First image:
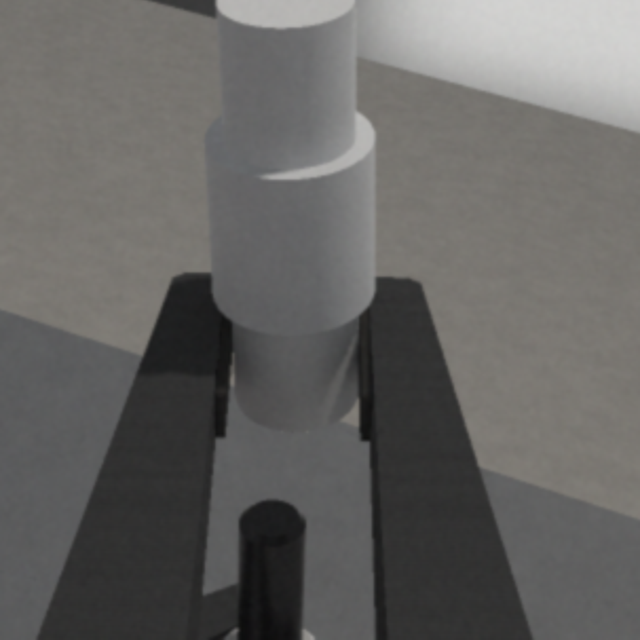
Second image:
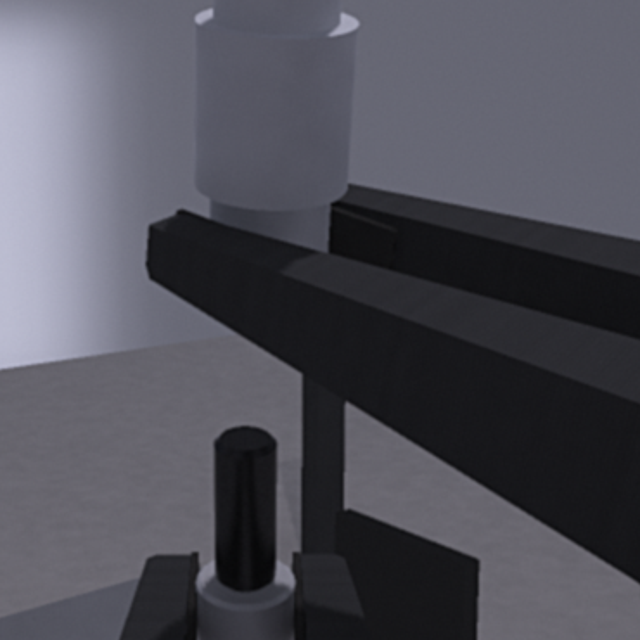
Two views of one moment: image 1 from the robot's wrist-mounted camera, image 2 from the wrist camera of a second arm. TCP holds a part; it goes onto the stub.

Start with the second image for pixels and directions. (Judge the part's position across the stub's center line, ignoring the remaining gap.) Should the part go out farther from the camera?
No
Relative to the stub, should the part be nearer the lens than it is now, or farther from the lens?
Nearer
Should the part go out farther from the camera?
No
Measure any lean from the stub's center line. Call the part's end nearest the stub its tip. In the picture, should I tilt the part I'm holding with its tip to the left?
No
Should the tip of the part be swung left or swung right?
It should be swung right.
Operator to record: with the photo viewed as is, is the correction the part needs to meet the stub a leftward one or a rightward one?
Leftward
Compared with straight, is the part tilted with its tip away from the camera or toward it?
It's tilted with its tip away from the camera.
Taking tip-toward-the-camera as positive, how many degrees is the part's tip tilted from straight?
-4 degrees
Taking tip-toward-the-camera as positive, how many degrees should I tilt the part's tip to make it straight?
4 degrees
